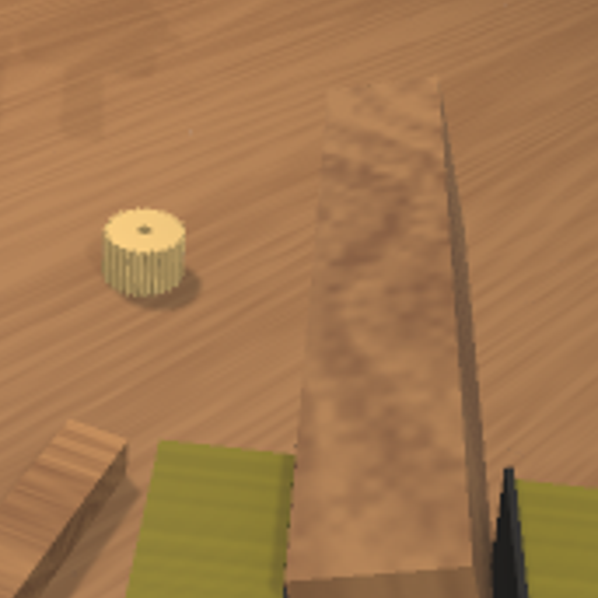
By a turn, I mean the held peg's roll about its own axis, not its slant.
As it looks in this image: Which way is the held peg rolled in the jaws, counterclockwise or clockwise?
counterclockwise
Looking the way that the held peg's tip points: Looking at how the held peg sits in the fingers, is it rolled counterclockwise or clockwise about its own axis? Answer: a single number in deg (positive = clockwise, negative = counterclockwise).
-14
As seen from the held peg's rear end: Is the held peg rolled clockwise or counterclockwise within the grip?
counterclockwise
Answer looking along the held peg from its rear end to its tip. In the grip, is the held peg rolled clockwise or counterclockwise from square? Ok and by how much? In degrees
14 degrees counterclockwise
